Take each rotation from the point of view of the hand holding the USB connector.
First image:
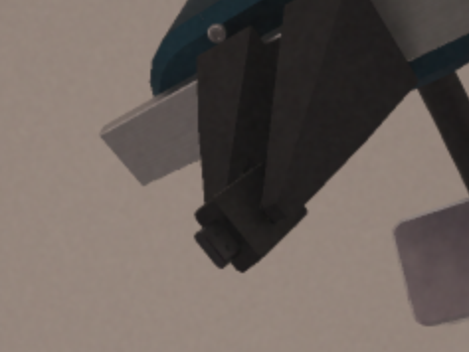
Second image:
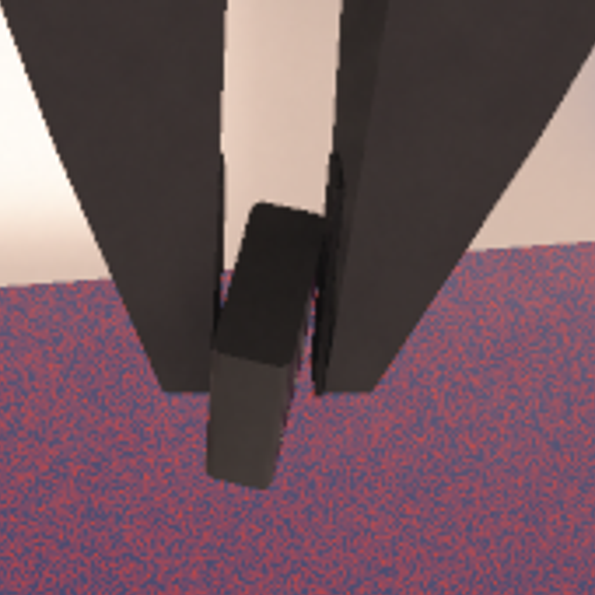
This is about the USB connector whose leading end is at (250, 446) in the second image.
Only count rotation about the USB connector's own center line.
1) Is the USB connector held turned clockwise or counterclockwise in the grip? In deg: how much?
14 deg clockwise
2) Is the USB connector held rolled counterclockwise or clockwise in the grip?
Clockwise
